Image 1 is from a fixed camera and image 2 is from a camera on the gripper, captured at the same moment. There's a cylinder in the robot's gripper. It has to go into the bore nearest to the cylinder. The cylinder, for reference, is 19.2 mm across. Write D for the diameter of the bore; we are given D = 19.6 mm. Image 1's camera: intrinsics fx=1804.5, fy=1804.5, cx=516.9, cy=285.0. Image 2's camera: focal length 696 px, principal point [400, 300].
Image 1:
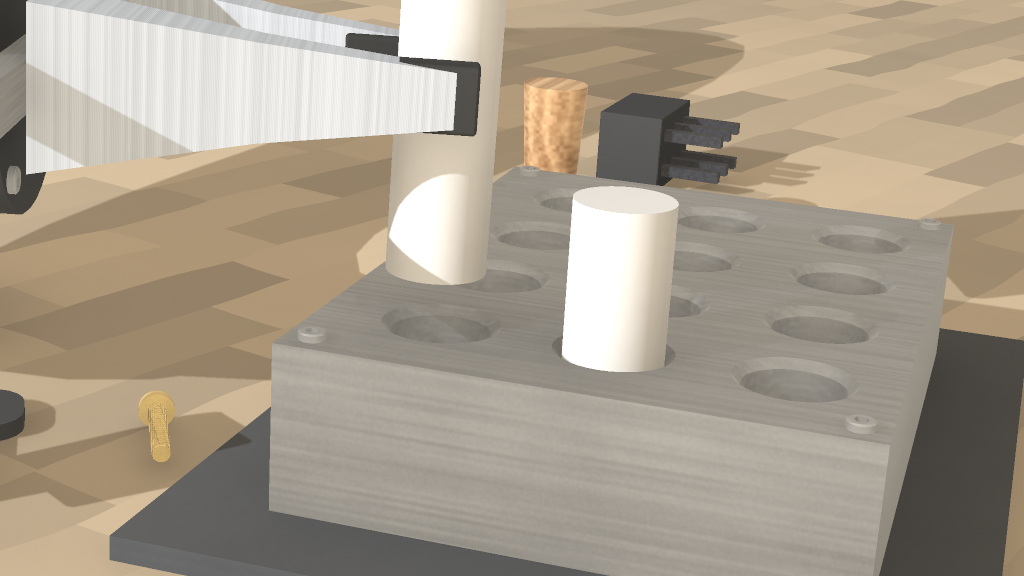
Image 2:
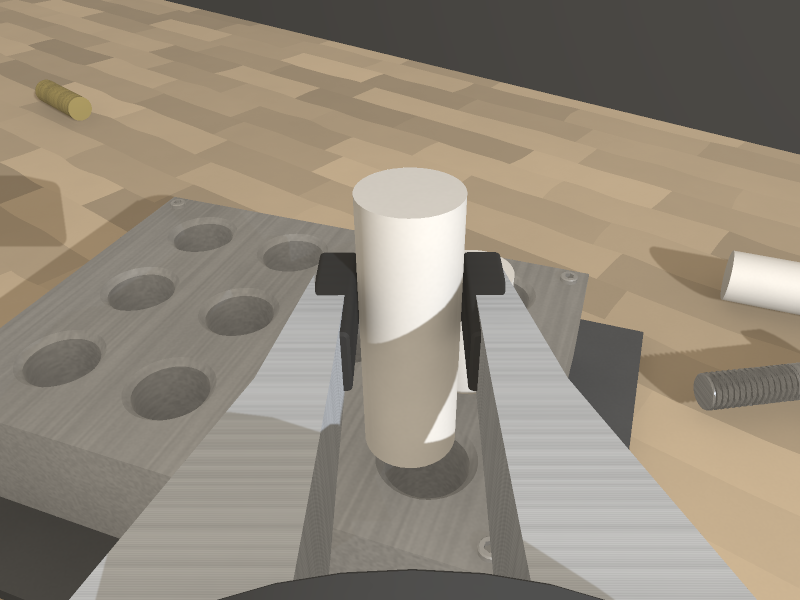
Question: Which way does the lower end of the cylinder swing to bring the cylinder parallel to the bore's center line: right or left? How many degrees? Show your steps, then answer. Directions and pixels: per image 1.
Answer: Lower end at [435, 269]
50 mm back along its center line: [453, 9]
If it were straight, that would be at [448, 9]
The difference has a component of 5.1 px right
At about 5.47 px/mm, that's 5.1 / 5.47 = 0.9 mm
Its back end leans asin(0.9 / 50) = 1° that way, so its lower end points left
Final answer: 1 deg right
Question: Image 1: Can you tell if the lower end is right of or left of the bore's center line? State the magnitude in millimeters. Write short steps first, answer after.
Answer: Lower end at [435, 269], bore at [441, 323]
Gap along the axis ≈ 9.4 mm
Pushed straight in, it lands at [433, 316]
Its miss has a component of 8.5 px left
Scale that way ≈ 5.21 px/mm
Offset = 8.5 / 5.21 = 1.6 mm
Final answer: 1.6 mm left
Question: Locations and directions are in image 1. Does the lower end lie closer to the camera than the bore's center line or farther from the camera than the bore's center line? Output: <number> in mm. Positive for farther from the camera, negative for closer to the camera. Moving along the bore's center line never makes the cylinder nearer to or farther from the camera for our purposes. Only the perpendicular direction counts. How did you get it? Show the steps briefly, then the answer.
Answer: Image 1: lower end at [435, 269], bore at [441, 323]
Image 2: lower end at [410, 433], bore at [426, 457]
Let g be the gap along the axis, d the offset away from image 1's camera, and s the offset to the right in image 1
s ≈ -1.6 mm
In image 1 it looks 10.2 mm out along the axis: 0.95 g + 0.32 d = 10.2
In image 2 it looks -3.7 mm across the axis (right is positive): -1.0 d - 0.04 s = -3.7
Solving: g = 9.5 mm, d = 3.8 mm
Final answer: +3.8
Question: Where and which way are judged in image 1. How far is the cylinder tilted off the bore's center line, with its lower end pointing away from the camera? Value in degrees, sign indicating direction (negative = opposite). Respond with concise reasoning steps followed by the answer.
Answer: Lower end at [435, 269]
50 mm back along its center line: [453, 9]
If it were straight, that would be at [448, 9]
The difference has a component of 0.4 px farther from the camera
At about 0.87 px/mm, that's 0.4 / 0.87 = 0.5 mm
Its back end leans asin(0.5 / 50) = 1° that way, so its lower end points closer to the camera
Final answer: -1
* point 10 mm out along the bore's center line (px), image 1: [444, 273]
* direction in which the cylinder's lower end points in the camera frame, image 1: [-0.08, 0.95, 0.29]
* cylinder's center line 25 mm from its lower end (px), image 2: [410, 342]
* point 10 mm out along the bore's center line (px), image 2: [427, 426]
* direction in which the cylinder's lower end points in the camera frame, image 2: [0.01, 0.82, 0.57]
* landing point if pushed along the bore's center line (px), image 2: [409, 463]
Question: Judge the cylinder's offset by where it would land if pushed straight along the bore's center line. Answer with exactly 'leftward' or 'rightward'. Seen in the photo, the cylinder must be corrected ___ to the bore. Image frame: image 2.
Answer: rightward
